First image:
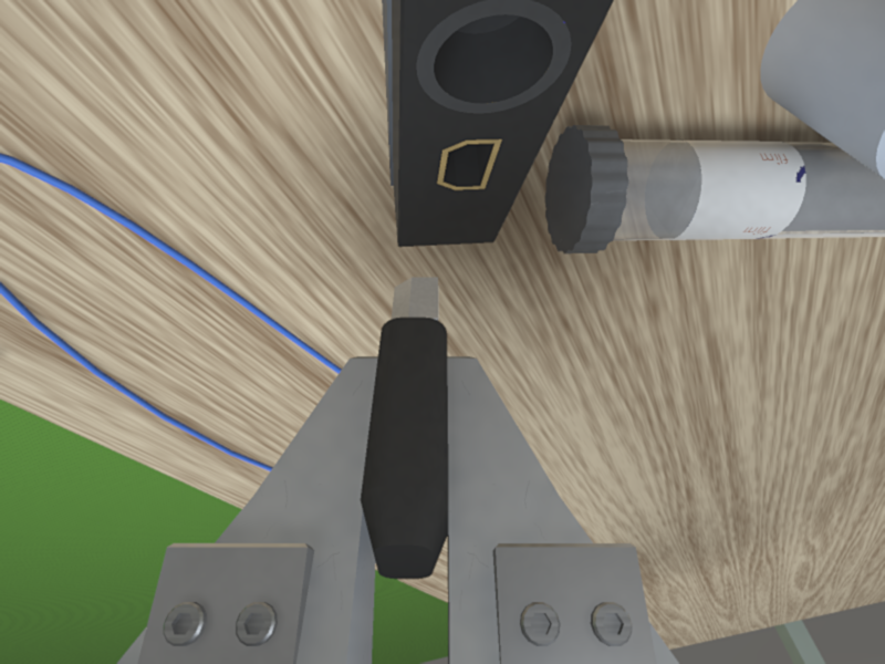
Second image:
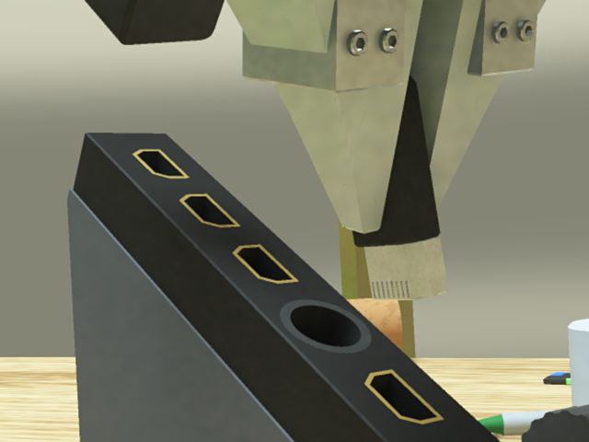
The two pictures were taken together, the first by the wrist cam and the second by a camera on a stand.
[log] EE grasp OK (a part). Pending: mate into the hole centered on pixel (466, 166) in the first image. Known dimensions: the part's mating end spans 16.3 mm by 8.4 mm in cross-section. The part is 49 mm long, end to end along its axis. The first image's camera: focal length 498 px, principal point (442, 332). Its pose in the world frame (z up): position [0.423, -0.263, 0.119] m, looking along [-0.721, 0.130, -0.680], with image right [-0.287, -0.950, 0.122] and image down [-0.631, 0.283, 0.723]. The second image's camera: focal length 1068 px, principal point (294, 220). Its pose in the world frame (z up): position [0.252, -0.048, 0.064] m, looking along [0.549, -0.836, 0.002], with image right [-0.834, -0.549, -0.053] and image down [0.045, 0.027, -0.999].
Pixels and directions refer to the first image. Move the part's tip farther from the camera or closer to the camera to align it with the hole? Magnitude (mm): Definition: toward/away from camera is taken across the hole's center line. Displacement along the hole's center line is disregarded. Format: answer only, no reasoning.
Closer, 0.2 mm

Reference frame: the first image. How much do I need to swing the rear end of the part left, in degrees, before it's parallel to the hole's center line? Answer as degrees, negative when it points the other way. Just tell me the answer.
-3

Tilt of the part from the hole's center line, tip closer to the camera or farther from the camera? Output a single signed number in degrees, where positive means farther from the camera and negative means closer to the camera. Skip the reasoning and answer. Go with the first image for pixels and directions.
+33

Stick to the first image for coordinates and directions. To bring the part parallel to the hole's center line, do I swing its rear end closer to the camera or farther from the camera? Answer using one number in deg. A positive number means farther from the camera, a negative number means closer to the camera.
+33

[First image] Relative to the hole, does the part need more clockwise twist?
Yes.
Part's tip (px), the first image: (417, 308)
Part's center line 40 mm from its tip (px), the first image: (407, 498)
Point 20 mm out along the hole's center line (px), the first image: (475, 256)
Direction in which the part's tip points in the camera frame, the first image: [0.00, -0.71, 0.71]
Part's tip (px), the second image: (406, 296)
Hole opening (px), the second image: (399, 397)
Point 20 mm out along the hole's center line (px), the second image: (428, 324)
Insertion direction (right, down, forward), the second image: [-0.27, 0.87, 0.41]
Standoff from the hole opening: 29.7 mm
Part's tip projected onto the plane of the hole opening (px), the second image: (363, 410)
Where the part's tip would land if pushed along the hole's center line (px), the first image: (406, 173)

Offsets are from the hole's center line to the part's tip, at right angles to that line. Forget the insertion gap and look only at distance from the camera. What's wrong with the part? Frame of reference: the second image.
Too close to the camera.

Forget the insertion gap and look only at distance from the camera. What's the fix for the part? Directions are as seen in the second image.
Move it away from the camera.
